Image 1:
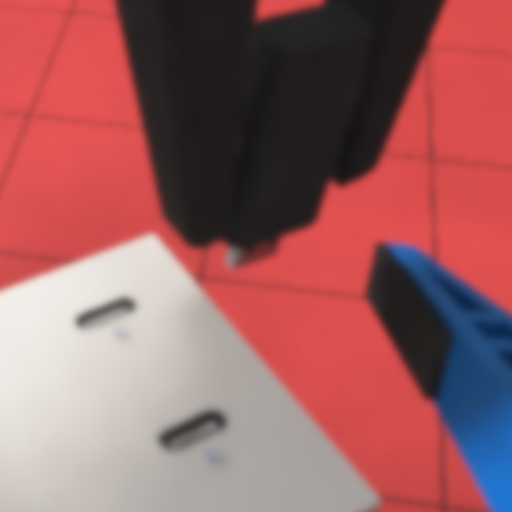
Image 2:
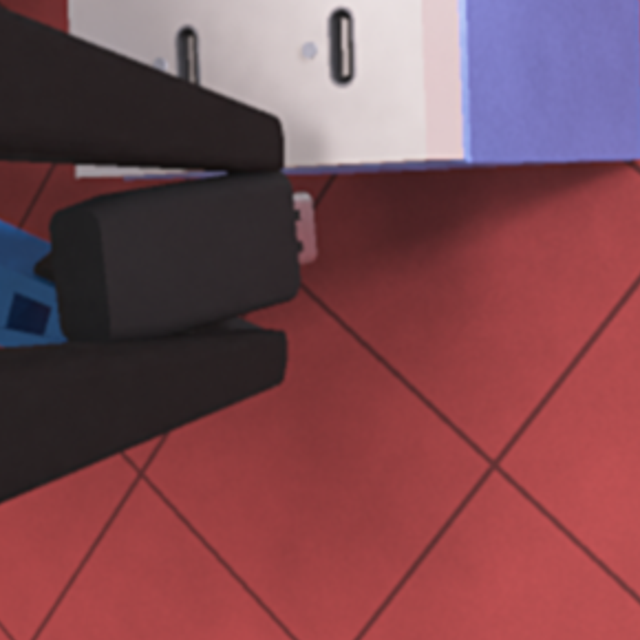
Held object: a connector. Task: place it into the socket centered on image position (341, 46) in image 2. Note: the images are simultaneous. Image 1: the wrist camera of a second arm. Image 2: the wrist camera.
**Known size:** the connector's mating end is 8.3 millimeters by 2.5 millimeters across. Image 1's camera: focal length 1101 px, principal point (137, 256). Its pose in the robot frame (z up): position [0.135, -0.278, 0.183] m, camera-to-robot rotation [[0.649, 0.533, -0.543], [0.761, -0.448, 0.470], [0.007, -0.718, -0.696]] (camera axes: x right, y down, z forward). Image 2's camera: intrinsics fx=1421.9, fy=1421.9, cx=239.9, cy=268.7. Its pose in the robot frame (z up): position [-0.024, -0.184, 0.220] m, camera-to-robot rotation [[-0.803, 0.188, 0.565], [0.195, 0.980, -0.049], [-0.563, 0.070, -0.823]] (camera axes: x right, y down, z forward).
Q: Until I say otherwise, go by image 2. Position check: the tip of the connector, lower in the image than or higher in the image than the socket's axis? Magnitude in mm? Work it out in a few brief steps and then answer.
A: Tip at (306, 227), socket at (341, 46)
Gap along the axis ≈ 3.6 mm
Pushed straight in, it lands at (322, 225)
Its miss has a component of 179.3 px down in the image
Scale that way ≈ 8.47 px/mm
Offset = 179.3 / 8.47 = 21.2 mm
Answer: Lower, 21.2 mm
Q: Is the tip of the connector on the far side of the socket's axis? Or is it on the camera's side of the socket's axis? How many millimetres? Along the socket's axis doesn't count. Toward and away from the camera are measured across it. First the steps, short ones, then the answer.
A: Image 2: tip at (306, 227), socket at (341, 46)
Image 1: tip at (251, 257), socket at (105, 313)
Let g be the gap along the axis, d the offset away from image 2's camera, and s the offset downward in image 2
s ≈ 21.2 mm
In image 2 it looks 1.5 mm out along the axis: 0.51 g + 0.86 d - 0.11 s = 1.5
In image 1 it looks 7.3 mm out along the axis: 0.68 g - 0.67 d + 0.3 s = 7.3
Solving: g = 3.6 mm, d = 2.3 mm
Answer: Far side, 2.3 mm
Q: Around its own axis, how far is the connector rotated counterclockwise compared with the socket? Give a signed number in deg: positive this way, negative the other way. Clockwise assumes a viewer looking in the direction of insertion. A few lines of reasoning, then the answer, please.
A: Across its tip, its midline runs from (303, 192) to (309, 261)
Matched to the socket, that would run from (303, 192) to (309, 261)
So it's rolled about 0°
Answer: 0
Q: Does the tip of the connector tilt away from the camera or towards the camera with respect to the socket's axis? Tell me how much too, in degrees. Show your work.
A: Tip at (306, 227)
30 mm back along its center line: (134, 265)
If it were straight, that would be at (149, 241)
The difference has a component of 16.6 px away from the camera
At about 7.84 px/mm, that's 16.6 / 7.84 = 2.1 mm
Its tail end leans asin(2.1 / 30) = 4° that way, so its tip points towards the camera
Answer: Towards, 4 degrees
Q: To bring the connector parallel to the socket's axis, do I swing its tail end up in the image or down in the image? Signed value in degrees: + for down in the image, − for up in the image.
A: -5
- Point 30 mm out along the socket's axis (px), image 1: (101, 138)
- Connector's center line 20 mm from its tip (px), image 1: (282, 146)
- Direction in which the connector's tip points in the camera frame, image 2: [0.62, -0.15, 0.77]
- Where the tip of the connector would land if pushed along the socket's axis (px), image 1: (249, 275)
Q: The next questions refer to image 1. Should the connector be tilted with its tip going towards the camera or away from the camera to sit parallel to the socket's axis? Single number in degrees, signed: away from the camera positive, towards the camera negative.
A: -1
